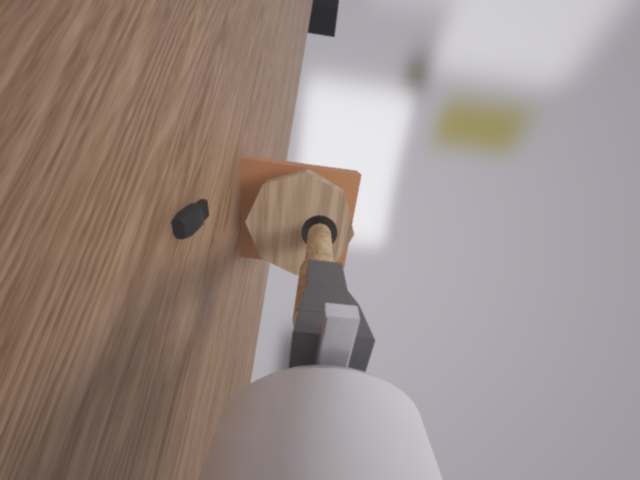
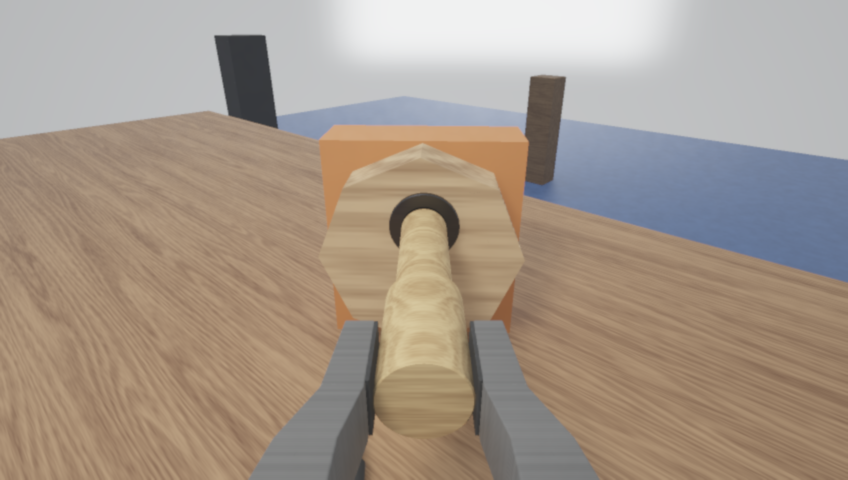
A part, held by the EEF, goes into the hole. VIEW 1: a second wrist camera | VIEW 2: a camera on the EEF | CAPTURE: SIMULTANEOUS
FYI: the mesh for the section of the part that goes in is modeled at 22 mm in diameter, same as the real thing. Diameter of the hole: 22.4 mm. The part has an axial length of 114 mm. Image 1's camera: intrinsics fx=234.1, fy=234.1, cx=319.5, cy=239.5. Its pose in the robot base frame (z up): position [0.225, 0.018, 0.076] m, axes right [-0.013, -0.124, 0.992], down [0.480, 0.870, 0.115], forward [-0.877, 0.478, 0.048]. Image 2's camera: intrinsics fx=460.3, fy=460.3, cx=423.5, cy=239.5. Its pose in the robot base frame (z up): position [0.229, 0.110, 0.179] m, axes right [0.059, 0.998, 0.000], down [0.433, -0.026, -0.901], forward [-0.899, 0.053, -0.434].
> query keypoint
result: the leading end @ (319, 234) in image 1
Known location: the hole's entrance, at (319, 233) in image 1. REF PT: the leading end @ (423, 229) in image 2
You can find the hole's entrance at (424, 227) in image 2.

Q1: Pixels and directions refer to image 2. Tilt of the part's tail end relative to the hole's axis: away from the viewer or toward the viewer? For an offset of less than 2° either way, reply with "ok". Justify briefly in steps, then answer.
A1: If it were straight, the part would be seen about 25° from end-on
It's seen about 24° from end-on
Its tail end leans 25 - 24 = 1° toward the viewer, so its leading end points away from the viewer
Answer: ok
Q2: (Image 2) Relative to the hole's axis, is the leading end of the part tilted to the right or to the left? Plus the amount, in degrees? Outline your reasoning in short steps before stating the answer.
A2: Leading end at (423, 229)
50 mm back along its center line: (423, 281)
If it were straight, that would be at (419, 282)
The difference has a component of 4.9 px to the right
At about 2.54 px/mm, that's 4.9 / 2.54 = 1.9 mm
Its tail end leans asin(1.9 / 50) = 2° that way, so its leading end points to the left
Answer: left, 2°
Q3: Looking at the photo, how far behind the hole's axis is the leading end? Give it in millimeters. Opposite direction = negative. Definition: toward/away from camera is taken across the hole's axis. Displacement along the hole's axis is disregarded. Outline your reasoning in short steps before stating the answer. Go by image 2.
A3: Image 2: leading end at (423, 229), hole at (424, 227)
Image 1: leading end at (319, 234), hole at (319, 233)
Let g be the gap along the axis, d the offset away from image 2's camera, and s the offset to the right in image 2
s ≈ 0.0 mm
In image 2 it looks 1.0 mm out along the axis: 0.41 g + 0.91 d = 1.0
In image 1 it looks 0.9 mm out along the axis: 0.37 g - 0.19 d + 0.91 s = 0.9
Solving: g = 2.4 mm, d = 0.0 mm
Answer: 0.0
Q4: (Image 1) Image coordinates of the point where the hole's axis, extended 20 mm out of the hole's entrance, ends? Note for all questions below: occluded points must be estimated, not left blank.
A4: (319, 241)
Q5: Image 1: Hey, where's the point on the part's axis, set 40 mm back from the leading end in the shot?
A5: (319, 254)
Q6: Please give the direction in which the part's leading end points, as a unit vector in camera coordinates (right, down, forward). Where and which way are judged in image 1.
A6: [0.00, -0.43, 0.90]
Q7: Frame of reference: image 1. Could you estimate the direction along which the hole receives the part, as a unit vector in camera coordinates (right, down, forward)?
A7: [0.00, -0.39, 0.92]
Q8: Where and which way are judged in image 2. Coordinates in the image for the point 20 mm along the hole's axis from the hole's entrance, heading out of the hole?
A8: (422, 245)
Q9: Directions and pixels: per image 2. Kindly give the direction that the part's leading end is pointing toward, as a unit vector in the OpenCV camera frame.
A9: [0.00, -0.43, 0.90]
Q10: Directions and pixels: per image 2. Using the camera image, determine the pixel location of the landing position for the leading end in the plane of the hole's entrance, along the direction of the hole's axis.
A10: (424, 227)
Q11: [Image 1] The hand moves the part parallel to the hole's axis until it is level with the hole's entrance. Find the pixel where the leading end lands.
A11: (319, 233)
